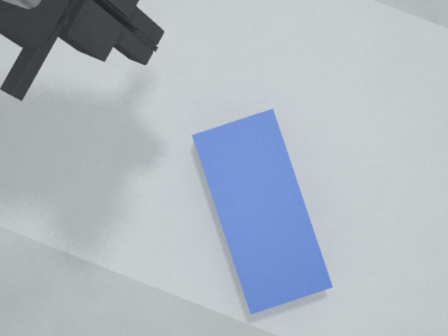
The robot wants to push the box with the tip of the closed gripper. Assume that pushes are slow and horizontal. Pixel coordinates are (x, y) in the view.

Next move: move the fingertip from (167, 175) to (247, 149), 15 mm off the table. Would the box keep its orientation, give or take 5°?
No.
